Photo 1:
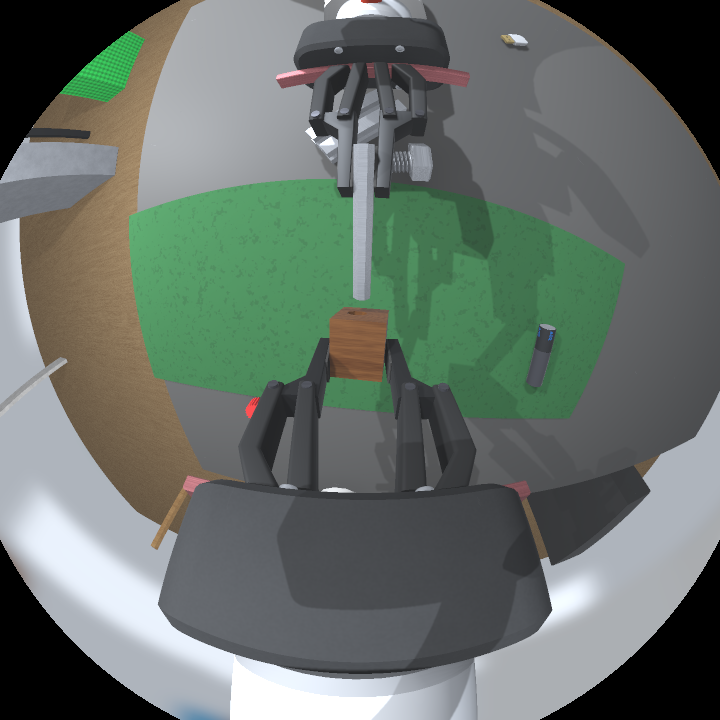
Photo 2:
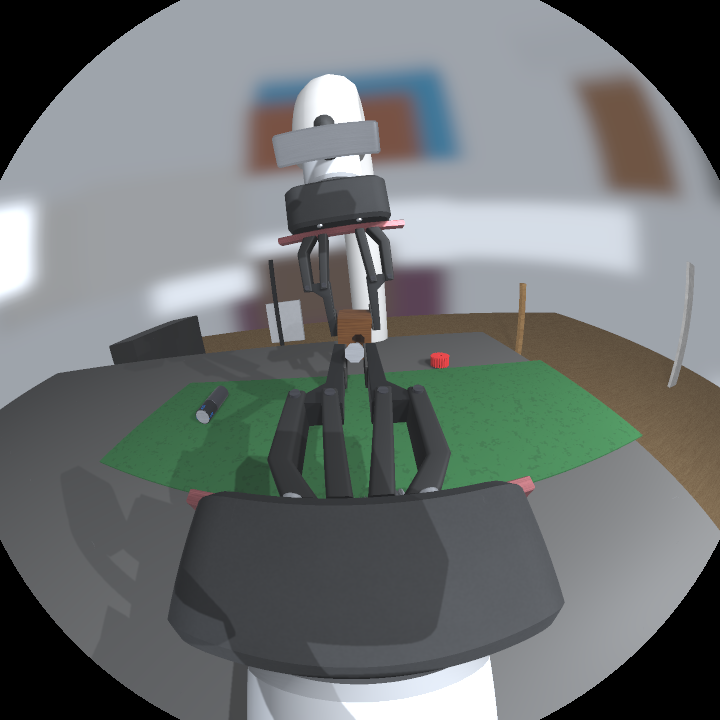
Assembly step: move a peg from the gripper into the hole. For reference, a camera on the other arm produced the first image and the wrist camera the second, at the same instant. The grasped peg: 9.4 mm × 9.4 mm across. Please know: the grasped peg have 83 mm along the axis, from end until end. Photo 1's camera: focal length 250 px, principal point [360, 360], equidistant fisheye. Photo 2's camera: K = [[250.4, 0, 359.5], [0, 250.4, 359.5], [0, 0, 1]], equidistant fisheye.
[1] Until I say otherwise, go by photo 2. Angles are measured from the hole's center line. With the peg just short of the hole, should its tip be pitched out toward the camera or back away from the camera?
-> Out toward the camera
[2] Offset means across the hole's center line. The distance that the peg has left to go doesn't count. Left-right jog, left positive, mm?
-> -1.8 mm
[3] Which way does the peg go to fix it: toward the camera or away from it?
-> Toward the camera, 3.6 mm.
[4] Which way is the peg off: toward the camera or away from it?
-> Away from the camera, 3.6 mm.
